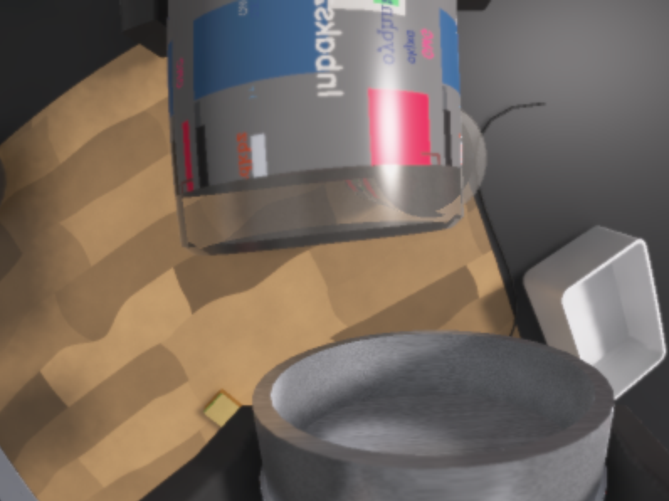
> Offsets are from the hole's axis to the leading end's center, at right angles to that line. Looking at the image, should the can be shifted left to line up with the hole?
No
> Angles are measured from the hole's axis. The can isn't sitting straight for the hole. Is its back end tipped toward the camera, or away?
Toward
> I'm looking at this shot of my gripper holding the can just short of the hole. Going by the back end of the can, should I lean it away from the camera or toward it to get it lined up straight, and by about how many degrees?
Away from the camera, 2°
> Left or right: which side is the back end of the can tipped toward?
Left
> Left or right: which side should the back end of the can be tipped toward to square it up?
Right
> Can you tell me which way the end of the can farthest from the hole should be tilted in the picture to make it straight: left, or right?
Right
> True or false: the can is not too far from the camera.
False
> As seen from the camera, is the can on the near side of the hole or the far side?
far
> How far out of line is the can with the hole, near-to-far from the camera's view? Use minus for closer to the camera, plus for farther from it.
+14 mm
